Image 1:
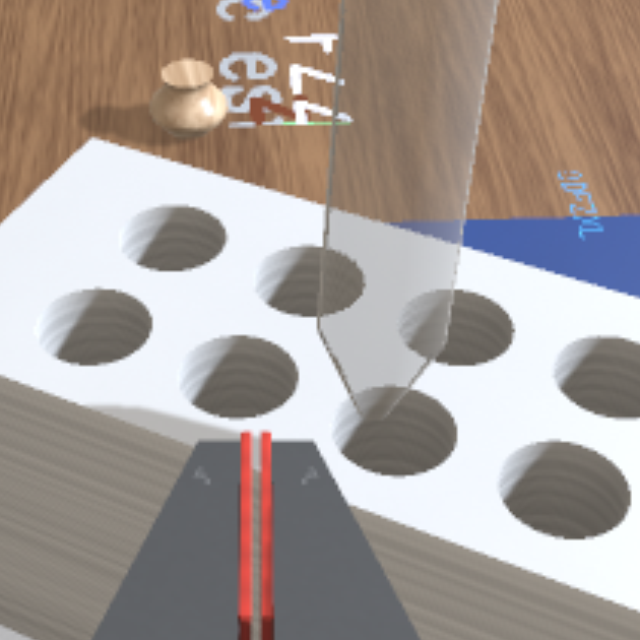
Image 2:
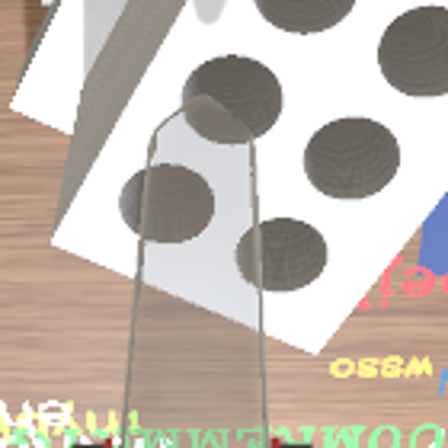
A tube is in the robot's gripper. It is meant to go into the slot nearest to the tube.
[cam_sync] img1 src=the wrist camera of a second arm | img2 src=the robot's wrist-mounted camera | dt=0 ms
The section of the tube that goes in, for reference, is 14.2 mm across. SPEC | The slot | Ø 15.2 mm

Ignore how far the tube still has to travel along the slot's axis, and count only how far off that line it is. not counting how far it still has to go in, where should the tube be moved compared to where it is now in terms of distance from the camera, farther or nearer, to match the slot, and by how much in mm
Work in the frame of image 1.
farther, 4.8 mm
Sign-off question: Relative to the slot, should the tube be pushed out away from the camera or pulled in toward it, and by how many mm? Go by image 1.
Out away from the camera, 4.8 mm
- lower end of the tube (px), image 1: (372, 410)
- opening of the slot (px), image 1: (394, 429)
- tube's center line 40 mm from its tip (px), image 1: (405, 117)
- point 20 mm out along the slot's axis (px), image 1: (405, 302)
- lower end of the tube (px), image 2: (202, 105)
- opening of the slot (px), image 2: (232, 100)
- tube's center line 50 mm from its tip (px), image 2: (196, 349)
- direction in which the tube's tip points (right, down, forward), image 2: [0.02, -0.66, 0.75]
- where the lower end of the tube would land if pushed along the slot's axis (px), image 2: (202, 80)
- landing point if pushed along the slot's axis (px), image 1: (369, 456)
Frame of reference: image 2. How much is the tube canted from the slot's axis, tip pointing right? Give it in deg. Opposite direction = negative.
1
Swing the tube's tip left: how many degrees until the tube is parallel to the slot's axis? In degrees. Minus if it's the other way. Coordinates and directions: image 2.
1
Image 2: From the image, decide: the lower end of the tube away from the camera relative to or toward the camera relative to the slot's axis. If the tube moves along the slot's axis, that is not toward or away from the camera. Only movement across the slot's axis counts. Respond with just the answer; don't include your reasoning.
toward
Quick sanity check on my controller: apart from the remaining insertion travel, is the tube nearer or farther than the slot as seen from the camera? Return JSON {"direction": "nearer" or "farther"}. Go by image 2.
{"direction": "nearer"}
